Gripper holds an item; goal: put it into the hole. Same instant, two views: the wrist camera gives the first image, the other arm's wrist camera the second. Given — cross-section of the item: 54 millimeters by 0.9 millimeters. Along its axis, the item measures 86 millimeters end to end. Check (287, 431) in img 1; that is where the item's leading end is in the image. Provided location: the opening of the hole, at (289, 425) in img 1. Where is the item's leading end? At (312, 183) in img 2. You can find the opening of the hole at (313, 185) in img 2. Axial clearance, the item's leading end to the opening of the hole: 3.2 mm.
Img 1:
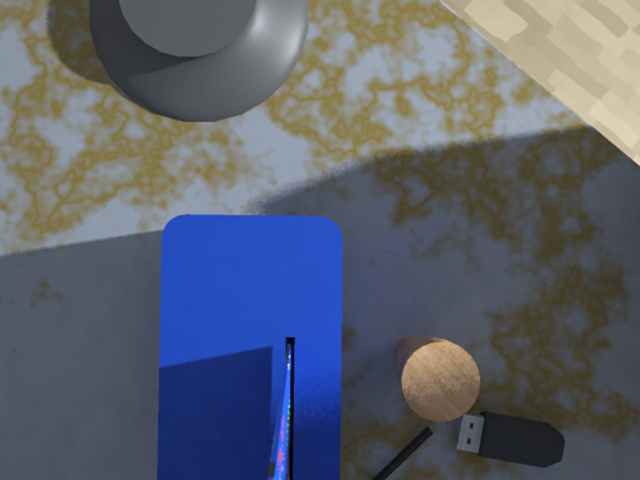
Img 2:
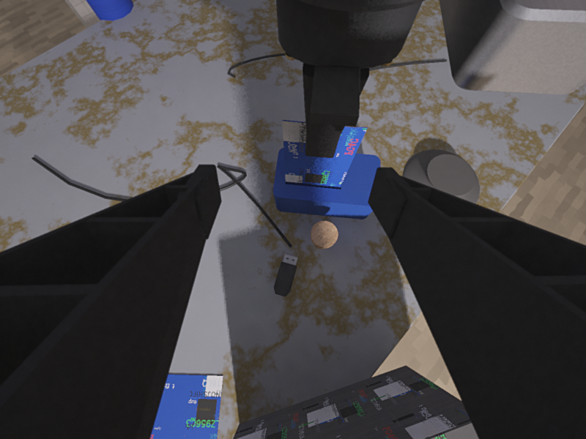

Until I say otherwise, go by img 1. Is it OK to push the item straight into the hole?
Yes. It's lined up and straight, so push it straight in.
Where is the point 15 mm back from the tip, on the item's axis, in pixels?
(286, 452)
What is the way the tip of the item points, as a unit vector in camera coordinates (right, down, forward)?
[-0.03, 0.03, 1.00]
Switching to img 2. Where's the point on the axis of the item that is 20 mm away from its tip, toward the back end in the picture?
(314, 174)
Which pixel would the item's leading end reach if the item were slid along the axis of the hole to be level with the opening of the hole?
(312, 185)
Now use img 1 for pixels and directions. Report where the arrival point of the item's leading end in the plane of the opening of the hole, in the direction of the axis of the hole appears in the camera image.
(288, 427)
